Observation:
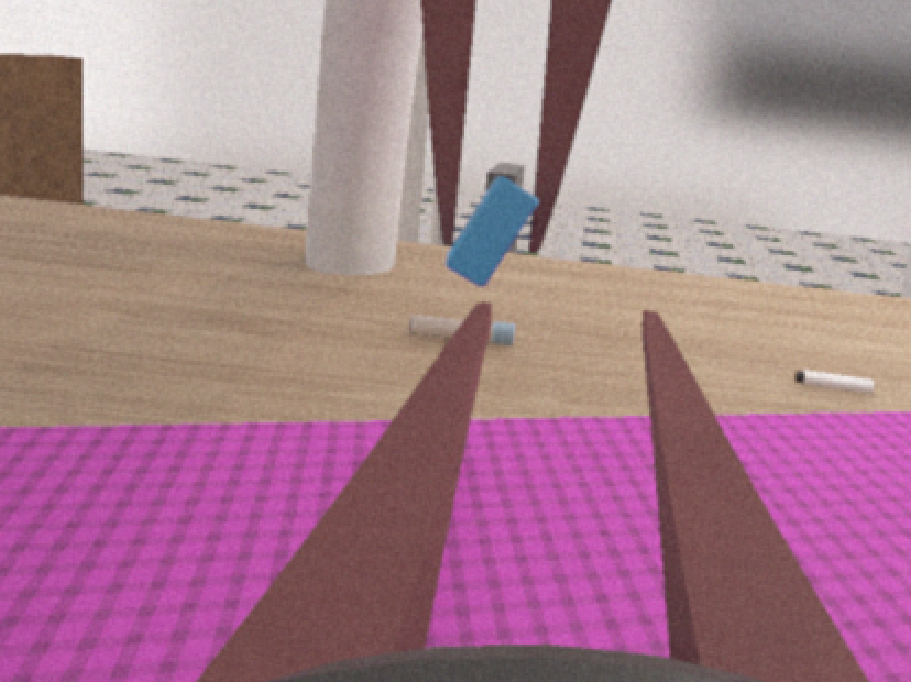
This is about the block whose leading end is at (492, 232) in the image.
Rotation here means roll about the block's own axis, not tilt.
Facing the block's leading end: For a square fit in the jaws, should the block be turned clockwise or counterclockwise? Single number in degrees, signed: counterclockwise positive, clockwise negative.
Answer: 26.8

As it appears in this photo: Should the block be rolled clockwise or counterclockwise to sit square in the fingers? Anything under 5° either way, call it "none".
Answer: counterclockwise
